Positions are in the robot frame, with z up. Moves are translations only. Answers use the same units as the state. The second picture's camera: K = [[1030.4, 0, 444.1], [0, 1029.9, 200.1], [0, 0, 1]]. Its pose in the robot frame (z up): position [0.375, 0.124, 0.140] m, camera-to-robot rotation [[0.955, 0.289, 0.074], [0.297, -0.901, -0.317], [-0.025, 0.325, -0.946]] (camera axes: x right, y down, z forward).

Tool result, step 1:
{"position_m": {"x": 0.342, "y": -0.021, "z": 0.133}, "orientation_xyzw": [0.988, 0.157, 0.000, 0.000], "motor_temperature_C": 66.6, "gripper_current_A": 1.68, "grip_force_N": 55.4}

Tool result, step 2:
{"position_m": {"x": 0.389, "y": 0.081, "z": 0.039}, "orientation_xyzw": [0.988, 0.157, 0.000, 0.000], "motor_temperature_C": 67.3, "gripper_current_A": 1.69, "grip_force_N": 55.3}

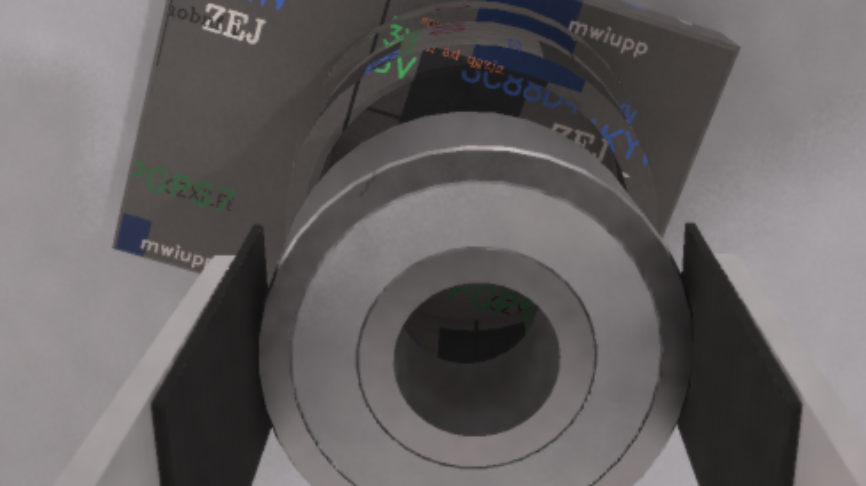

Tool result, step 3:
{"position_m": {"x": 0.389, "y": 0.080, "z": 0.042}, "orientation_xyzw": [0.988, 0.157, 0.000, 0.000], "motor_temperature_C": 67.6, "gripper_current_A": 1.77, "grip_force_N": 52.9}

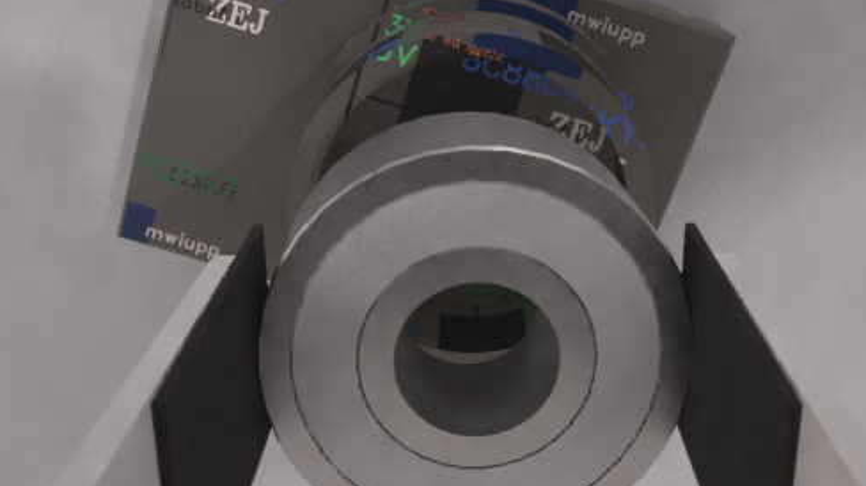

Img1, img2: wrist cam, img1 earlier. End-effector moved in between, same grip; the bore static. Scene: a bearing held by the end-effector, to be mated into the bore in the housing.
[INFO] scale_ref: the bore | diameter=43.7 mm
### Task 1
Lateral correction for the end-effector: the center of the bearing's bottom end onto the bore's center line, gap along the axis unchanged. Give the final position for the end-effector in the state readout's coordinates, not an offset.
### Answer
{"x": 0.389, "y": 0.080, "z": 0.042}
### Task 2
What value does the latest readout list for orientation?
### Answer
[0.988, 0.157, 0.000, 0.000]
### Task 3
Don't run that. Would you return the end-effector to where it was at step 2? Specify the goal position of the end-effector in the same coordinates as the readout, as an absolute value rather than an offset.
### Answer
{"x": 0.389, "y": 0.081, "z": 0.039}
